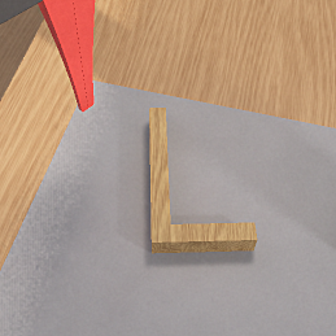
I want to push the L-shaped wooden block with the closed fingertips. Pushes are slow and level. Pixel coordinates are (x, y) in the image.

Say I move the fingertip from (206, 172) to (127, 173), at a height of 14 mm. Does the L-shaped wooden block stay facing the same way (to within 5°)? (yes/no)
no
